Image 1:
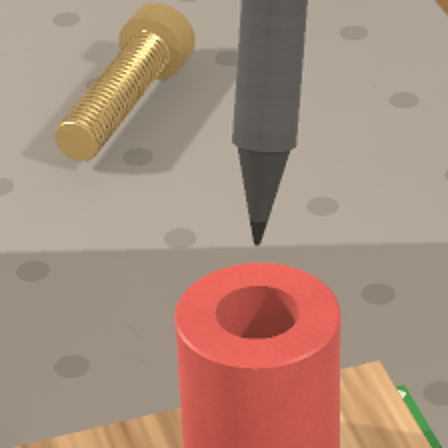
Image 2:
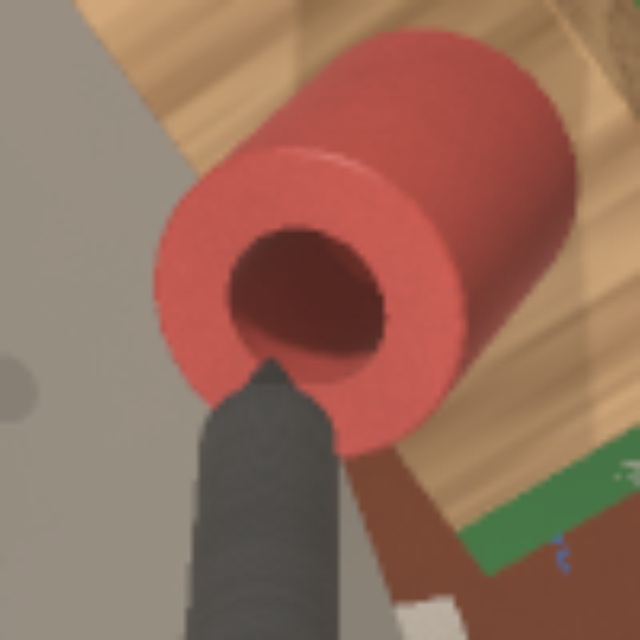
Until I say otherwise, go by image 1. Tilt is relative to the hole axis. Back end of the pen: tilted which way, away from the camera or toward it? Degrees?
Away from the camera, 19°

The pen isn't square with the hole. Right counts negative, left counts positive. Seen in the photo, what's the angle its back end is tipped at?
-5°

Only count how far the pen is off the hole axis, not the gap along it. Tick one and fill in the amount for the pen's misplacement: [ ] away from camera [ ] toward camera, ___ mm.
Away from camera, 1.6 mm
